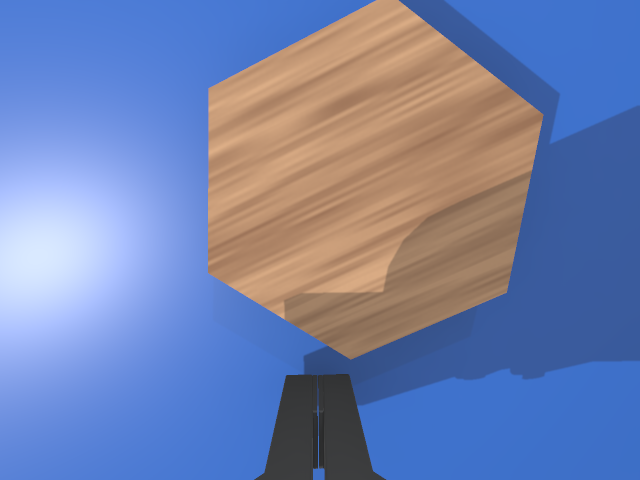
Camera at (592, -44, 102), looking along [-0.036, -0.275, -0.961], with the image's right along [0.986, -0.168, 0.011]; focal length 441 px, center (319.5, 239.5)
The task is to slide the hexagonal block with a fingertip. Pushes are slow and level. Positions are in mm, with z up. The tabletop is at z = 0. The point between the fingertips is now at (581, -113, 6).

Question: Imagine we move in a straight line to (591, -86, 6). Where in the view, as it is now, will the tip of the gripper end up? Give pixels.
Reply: (341, 296)

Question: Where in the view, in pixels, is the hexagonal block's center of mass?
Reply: (364, 192)

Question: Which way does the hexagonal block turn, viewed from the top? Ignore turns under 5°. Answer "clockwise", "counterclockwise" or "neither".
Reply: neither

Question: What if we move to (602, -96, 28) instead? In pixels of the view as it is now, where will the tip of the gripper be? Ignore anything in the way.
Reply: (413, 379)
